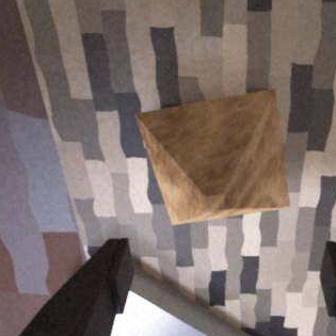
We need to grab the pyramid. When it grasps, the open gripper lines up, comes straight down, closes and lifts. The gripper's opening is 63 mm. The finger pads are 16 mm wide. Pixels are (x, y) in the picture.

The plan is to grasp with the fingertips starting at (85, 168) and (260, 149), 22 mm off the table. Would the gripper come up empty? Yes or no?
Yes
